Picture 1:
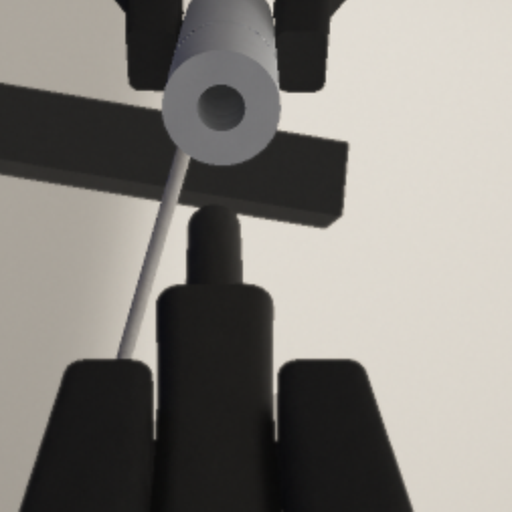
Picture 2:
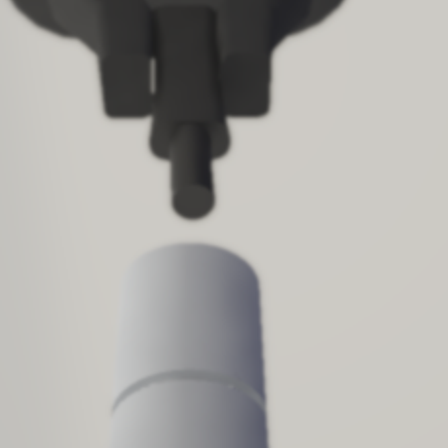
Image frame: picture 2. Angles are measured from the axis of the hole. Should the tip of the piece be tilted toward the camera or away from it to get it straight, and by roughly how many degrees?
Away from the camera, 11°
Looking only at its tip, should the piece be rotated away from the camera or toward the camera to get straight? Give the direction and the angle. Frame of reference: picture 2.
Away from the camera, 11°
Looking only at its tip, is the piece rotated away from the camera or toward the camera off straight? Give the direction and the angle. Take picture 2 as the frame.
Toward the camera, 11°
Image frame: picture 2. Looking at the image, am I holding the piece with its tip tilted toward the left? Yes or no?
No
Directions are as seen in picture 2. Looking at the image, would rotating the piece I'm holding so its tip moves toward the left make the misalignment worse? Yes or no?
No
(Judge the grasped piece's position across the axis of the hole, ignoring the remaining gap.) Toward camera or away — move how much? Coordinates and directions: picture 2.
7 mm toward the camera.
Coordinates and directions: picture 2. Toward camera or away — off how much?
7 mm away from the camera.
